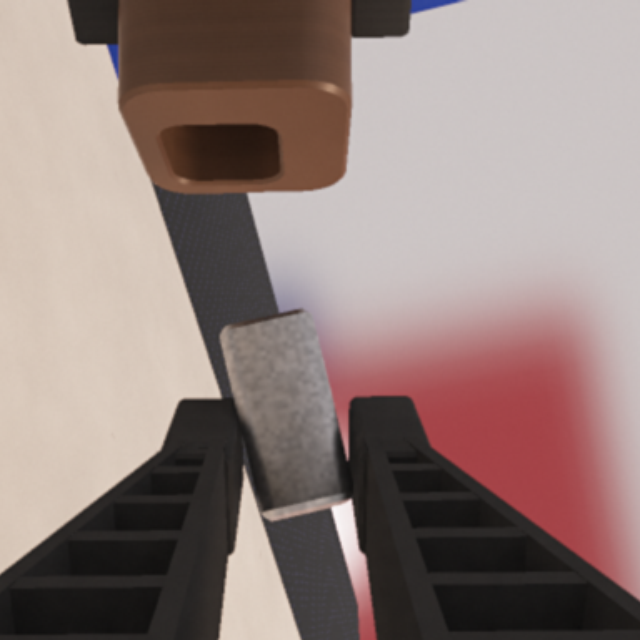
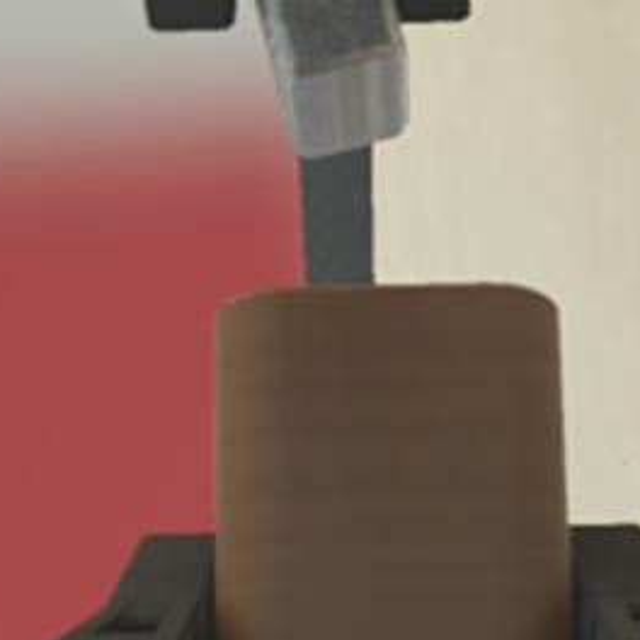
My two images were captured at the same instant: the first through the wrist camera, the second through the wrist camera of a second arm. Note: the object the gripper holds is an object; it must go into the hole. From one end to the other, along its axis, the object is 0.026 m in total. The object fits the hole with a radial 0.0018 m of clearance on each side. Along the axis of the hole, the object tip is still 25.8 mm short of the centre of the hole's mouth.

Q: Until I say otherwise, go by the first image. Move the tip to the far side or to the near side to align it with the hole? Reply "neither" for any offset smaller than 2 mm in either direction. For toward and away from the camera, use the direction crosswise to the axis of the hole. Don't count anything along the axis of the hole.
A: Far side
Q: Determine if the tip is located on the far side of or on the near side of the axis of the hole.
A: Near side
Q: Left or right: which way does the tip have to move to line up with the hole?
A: Left
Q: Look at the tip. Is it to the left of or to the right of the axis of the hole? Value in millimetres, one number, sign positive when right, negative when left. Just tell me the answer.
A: +6
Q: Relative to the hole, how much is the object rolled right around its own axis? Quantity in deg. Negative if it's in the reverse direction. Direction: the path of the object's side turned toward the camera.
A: +1
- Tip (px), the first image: [266, 329]
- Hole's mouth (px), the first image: [223, 157]
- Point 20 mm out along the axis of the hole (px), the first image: [223, 293]
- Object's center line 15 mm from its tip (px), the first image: [291, 434]
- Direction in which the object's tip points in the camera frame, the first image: [-0.23, -0.97, 0.11]
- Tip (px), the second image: [349, 110]
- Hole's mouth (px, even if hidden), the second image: [417, 368]
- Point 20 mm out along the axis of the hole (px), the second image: [412, 175]
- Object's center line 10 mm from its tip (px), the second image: [325, 20]
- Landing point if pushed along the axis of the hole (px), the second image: [354, 361]
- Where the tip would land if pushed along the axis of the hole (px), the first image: [264, 149]
